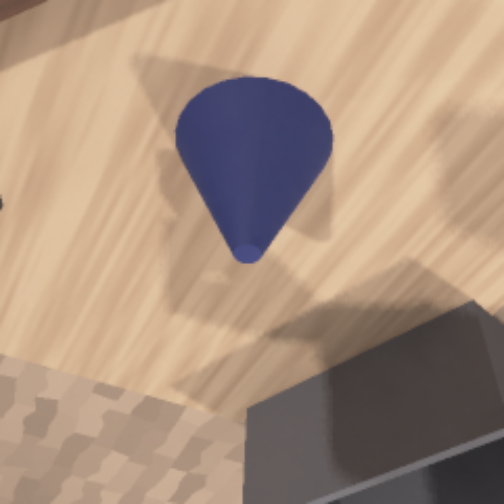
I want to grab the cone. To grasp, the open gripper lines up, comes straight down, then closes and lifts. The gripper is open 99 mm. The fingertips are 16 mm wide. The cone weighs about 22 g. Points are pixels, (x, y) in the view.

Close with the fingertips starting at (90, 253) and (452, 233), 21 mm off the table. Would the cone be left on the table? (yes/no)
yes
